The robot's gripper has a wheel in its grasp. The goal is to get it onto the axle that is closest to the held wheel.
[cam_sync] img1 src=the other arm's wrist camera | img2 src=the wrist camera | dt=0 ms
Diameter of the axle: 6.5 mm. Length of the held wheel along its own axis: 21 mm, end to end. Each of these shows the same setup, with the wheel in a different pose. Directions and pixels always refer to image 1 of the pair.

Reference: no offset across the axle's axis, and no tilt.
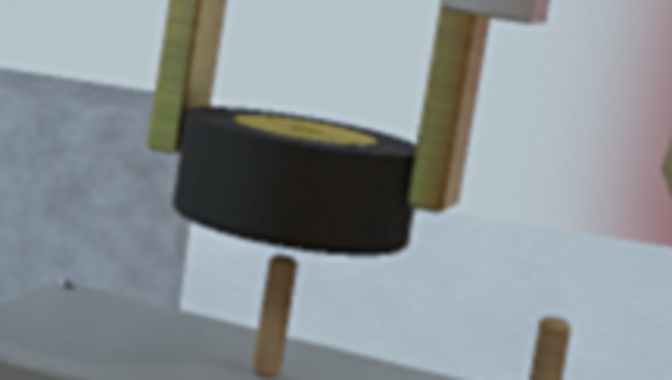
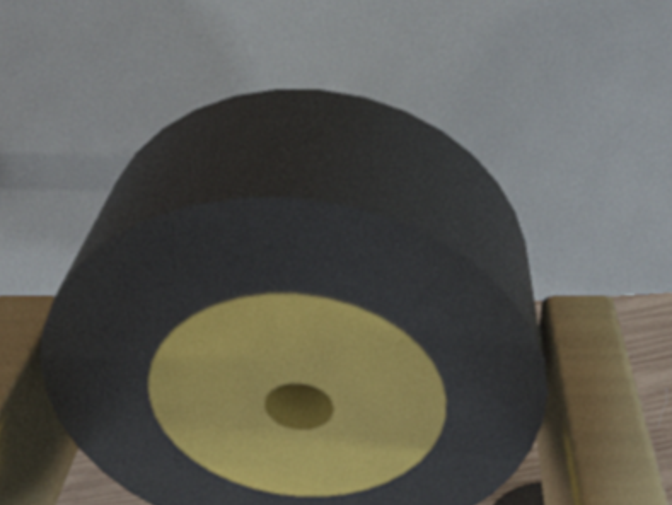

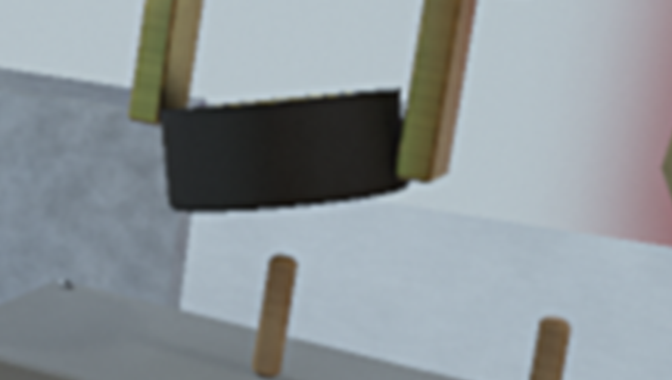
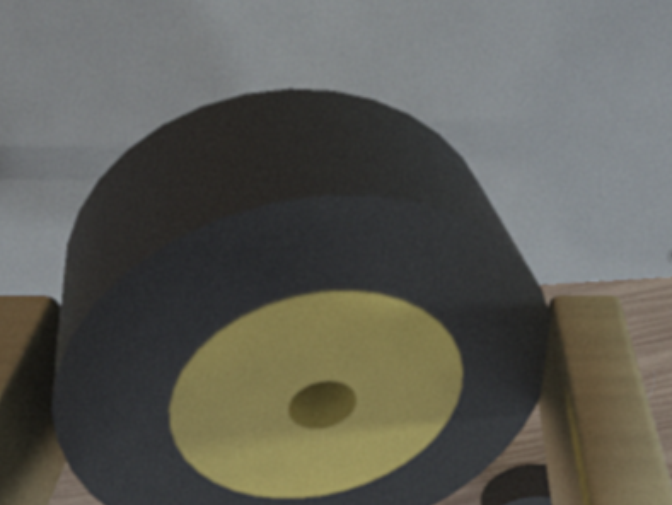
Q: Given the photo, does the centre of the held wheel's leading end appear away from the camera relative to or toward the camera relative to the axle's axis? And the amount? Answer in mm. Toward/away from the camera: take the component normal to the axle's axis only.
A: toward, 2.6 mm
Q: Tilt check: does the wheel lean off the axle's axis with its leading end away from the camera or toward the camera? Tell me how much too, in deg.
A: toward, 4.8°
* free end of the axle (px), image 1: [284, 256]
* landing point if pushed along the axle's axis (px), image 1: [279, 258]
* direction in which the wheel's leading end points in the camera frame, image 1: [0.09, 1.00, -0.03]
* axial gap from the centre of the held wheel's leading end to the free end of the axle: 13.2 mm
